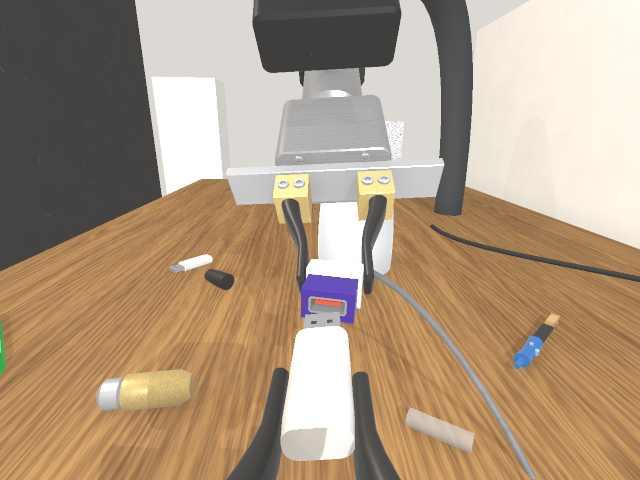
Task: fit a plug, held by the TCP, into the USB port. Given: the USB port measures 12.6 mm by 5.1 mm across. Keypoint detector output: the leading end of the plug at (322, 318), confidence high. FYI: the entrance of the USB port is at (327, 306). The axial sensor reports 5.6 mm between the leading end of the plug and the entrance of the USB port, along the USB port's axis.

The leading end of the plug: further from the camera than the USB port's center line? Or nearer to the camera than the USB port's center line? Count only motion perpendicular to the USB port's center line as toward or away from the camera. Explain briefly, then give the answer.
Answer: Leading end at (322, 318), USB port at (327, 306)
Gap along the axis ≈ 5.6 mm
Pushed straight in, it lands at (325, 310)
Its miss has a component of 4.7 px further from the camera
Scale that way ≈ 2.43 px/mm
Offset = 4.7 / 2.43 = 1.9 mm
Final answer: Further
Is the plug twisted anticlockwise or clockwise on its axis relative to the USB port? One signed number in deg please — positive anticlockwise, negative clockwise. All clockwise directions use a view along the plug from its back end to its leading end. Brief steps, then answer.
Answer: Across its leading end, its midline runs from (305, 320) to (340, 317)
Matched to the USB port, that would run from (305, 317) to (340, 319)
So it's rolled about 9° anticlockwise
Final answer: 9
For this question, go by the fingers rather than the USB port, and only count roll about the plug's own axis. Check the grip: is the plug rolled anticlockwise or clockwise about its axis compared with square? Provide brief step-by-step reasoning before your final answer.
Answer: Across its leading end, its midline runs from (305, 320) to (340, 317)
Square in the fingers, that would run from (305, 317) to (340, 319)
So it's rolled about 9° anticlockwise
Final answer: Anticlockwise
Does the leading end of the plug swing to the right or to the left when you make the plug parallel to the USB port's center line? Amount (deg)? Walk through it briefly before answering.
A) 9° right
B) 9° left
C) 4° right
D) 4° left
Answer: Leading end at (322, 318)
30 mm back along its center line: (320, 379)
If it were straight, that would be at (303, 376)
The difference has a component of 17.0 px to the right
At about 3.82 px/mm, that's 17.0 / 3.82 = 4.5 mm
Its back end leans asin(4.5 / 30) = 9° that way, so its leading end points to the left
Final answer: A
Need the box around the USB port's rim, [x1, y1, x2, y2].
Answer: [310, 297, 345, 314]
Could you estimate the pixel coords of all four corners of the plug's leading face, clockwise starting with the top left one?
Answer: (305, 314), (339, 311), (340, 322), (306, 325)
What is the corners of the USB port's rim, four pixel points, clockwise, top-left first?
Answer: (310, 297), (345, 302), (344, 314), (310, 310)
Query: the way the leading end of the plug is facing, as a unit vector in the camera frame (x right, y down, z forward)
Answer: [0.03, -0.31, 0.95]
